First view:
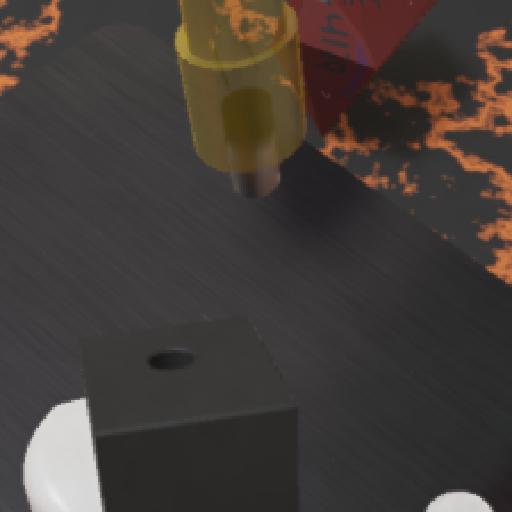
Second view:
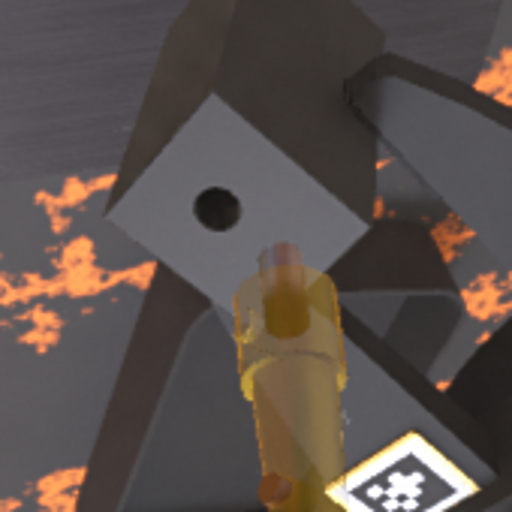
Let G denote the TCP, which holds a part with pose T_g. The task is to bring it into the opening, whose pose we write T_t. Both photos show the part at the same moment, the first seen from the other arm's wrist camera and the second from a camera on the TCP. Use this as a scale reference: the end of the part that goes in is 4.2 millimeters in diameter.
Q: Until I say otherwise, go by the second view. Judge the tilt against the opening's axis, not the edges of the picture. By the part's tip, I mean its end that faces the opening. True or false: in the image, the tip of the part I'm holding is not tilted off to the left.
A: False
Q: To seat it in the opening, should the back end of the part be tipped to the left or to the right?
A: left
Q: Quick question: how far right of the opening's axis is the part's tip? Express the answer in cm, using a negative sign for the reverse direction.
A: 0.7
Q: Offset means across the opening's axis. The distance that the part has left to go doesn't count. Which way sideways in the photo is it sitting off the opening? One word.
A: right
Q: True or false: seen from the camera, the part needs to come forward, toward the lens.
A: False
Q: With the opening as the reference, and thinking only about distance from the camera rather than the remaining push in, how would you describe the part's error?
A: Closer to the camera than the target
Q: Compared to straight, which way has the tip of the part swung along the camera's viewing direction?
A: Toward the camera
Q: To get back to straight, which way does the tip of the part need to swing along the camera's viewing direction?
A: Away from the camera
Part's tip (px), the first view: (256, 182)
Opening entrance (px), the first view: (171, 358)
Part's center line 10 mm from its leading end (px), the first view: (242, 80)
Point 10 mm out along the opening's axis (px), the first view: (162, 261)
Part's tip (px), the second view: (280, 256)
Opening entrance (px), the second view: (217, 209)
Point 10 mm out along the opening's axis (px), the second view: (206, 257)
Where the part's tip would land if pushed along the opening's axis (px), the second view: (293, 171)
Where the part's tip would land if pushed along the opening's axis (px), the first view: (262, 359)
